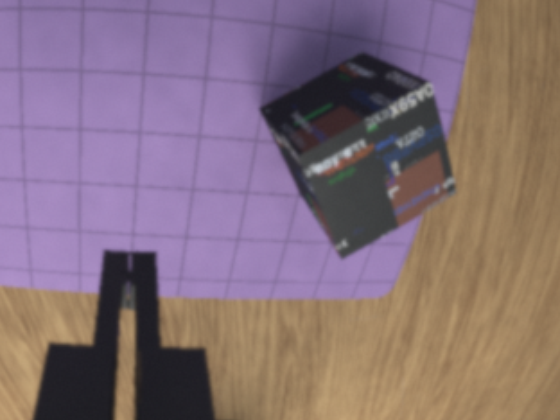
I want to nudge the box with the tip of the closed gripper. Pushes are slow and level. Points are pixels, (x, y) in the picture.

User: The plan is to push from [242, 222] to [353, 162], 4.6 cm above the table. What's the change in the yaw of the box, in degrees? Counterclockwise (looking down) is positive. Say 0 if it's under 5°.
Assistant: 0
